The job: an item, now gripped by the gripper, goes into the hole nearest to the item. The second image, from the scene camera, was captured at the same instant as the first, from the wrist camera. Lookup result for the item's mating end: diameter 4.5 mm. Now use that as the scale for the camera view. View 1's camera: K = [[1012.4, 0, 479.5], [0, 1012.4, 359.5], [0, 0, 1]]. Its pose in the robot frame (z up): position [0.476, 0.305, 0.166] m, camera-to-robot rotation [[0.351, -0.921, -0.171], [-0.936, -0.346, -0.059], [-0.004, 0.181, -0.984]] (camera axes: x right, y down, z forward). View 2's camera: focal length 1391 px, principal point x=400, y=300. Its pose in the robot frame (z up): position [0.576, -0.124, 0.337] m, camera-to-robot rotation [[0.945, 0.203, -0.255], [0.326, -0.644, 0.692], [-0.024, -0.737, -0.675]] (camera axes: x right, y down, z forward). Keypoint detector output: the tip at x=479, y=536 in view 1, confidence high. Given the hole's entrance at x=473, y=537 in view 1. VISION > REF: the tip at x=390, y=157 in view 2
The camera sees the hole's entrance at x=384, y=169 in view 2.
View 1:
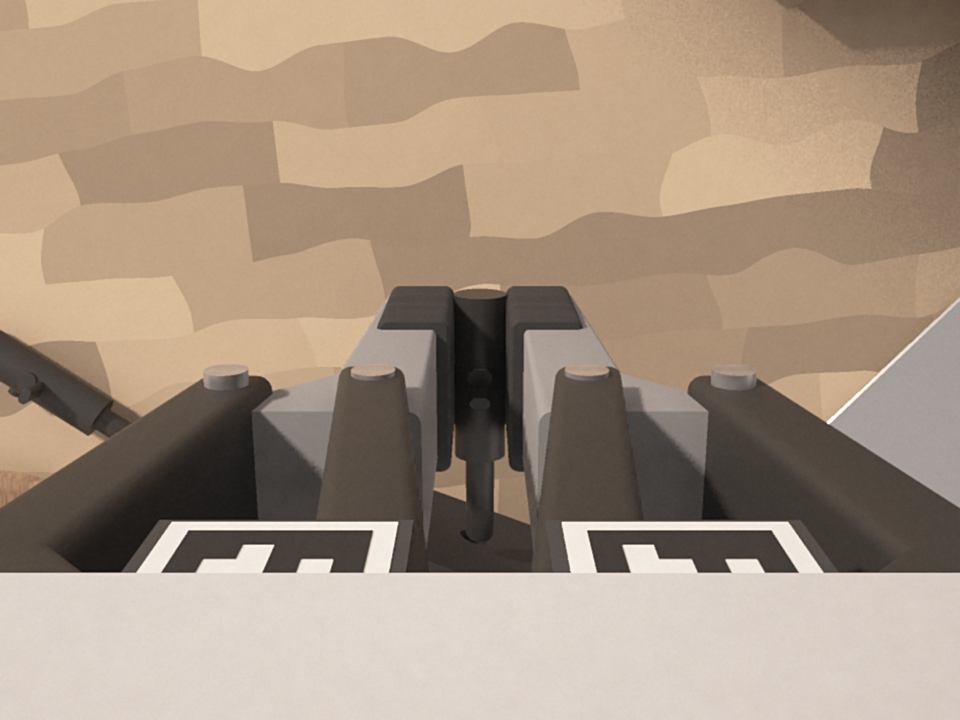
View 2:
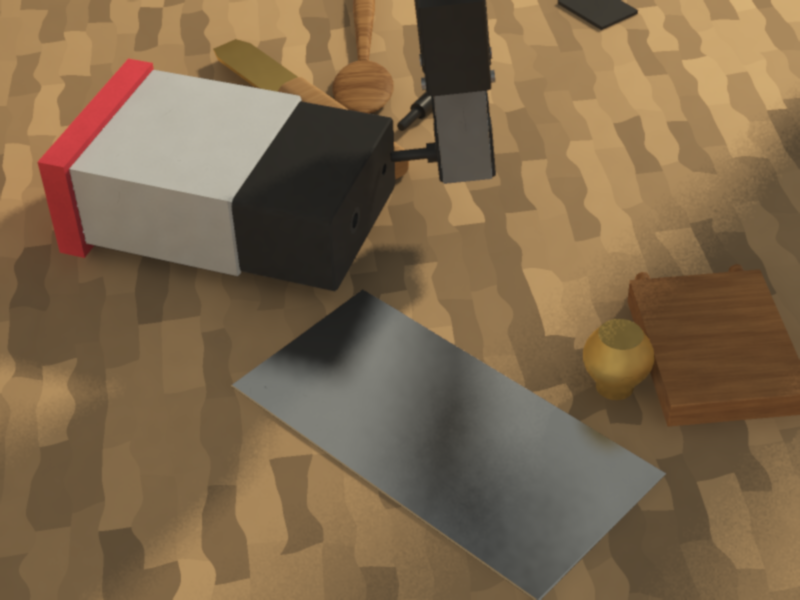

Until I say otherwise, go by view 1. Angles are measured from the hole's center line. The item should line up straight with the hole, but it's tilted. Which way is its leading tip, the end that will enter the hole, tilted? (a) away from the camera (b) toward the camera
a
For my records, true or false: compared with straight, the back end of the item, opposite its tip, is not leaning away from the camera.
True
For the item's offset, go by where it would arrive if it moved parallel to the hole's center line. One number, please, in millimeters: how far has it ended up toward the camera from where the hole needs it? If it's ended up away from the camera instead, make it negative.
+6.8 mm
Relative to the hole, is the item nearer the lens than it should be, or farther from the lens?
Nearer
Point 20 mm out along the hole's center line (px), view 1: x=516, y=428
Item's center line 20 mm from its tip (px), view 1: x=479, y=418
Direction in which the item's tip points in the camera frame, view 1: [0.00, 0.96, 0.27]
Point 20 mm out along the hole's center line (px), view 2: x=432, y=178
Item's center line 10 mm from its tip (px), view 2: x=416, y=154
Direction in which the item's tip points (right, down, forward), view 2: [-0.99, 0.10, 0.06]
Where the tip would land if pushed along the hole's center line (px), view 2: x=383, y=155
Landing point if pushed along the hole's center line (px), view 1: x=473, y=552
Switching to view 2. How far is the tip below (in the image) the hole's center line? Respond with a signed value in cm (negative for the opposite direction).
-0.53
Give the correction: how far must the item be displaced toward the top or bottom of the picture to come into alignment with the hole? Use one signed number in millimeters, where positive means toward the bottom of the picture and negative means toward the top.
+5.3 mm
